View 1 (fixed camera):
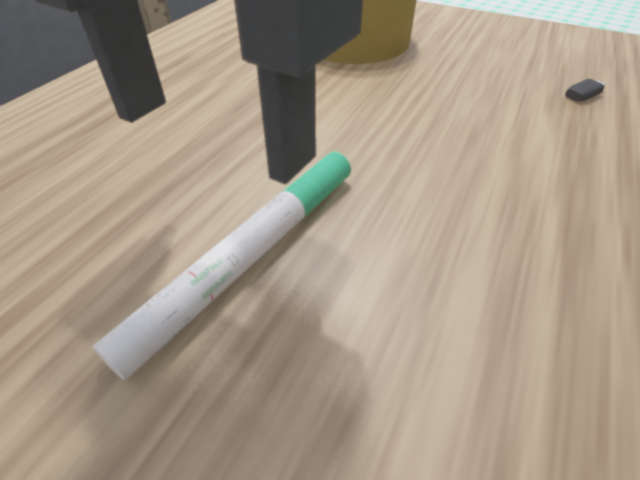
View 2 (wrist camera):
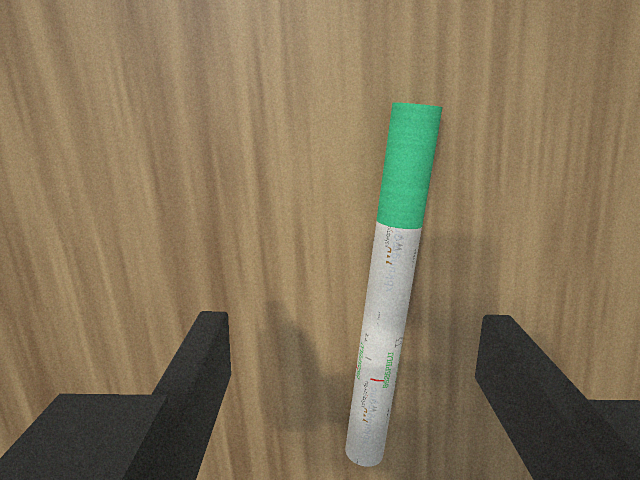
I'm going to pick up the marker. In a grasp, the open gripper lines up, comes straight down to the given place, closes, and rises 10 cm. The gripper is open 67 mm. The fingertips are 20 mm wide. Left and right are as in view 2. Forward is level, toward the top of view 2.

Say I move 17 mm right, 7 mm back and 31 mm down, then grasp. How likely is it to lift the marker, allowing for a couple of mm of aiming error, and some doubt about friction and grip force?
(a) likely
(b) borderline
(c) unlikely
c

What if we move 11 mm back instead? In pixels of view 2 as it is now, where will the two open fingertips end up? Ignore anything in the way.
(233, 378) and (472, 381)

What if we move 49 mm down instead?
(256, 275) and (432, 278)

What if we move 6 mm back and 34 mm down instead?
(251, 308) and (441, 310)
